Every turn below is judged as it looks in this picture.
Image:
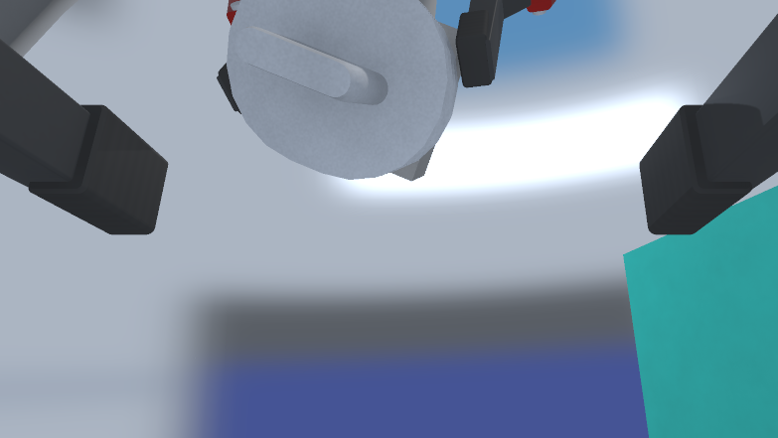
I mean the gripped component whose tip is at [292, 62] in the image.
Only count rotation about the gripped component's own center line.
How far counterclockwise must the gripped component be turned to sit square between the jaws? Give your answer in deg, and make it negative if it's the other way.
+27
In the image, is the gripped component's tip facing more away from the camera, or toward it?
Toward
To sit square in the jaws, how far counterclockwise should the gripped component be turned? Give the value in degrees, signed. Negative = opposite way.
+27
